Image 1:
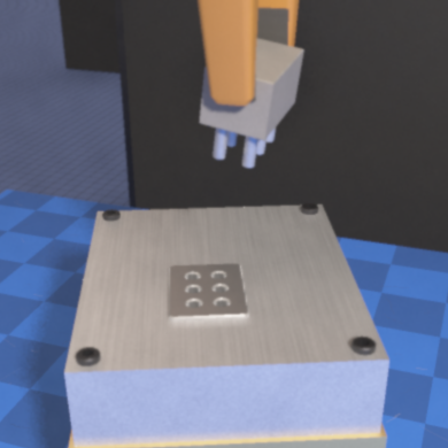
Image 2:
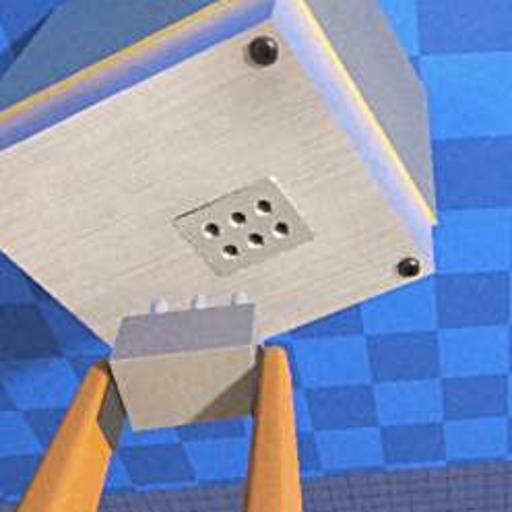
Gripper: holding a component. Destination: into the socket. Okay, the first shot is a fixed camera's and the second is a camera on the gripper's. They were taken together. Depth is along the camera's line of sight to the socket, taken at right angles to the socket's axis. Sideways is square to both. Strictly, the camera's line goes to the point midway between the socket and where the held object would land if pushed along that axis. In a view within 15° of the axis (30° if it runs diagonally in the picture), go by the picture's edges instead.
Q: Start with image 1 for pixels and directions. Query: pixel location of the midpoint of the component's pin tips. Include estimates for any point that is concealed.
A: [244, 147]
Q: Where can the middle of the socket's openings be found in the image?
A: [206, 288]
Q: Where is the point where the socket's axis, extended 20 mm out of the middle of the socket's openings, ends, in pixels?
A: [205, 227]
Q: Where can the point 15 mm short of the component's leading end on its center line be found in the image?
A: [251, 94]
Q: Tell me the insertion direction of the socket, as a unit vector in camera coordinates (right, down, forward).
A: [0.01, 0.87, 0.49]
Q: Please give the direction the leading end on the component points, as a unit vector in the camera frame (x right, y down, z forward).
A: [-0.10, 0.79, 0.61]
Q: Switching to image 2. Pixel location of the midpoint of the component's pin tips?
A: [203, 316]
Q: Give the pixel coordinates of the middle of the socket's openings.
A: [246, 229]
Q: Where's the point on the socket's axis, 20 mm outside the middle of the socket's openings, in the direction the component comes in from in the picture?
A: [236, 279]
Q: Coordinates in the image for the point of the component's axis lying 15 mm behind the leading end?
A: [195, 358]
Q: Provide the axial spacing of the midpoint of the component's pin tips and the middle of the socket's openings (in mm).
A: 45
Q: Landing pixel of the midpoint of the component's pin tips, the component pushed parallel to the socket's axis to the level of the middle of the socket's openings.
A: [233, 196]
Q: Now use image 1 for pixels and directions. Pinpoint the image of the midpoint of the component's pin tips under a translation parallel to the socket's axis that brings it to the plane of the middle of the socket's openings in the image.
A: [242, 292]
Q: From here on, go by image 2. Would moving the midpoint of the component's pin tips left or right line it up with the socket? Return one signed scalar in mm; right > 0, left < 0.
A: 5
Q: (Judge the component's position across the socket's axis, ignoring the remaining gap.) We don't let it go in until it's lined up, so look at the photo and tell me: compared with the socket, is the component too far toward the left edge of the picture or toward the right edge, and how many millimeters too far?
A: Toward the left edge, 5 mm
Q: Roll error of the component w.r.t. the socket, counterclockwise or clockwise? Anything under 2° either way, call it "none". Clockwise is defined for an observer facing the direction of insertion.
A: Clockwise
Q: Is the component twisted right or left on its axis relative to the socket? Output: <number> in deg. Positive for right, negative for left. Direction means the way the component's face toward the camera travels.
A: 24
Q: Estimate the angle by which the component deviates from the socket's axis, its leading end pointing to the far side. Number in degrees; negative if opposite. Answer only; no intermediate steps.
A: 10
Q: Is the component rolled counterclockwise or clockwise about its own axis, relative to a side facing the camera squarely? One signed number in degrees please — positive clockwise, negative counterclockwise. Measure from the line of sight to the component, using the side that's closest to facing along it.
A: -19
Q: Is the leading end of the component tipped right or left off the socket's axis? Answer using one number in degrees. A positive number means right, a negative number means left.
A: -2
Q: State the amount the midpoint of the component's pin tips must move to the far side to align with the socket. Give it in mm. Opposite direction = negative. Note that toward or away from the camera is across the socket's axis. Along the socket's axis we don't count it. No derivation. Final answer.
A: 10
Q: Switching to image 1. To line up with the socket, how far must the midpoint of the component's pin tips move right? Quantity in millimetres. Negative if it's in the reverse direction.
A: -11
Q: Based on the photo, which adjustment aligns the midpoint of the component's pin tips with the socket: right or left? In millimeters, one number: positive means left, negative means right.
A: 11
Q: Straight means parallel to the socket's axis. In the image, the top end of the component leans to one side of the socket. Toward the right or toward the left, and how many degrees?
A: Toward the right, 6°
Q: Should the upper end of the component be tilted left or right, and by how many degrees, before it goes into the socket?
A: Left, 6 degrees
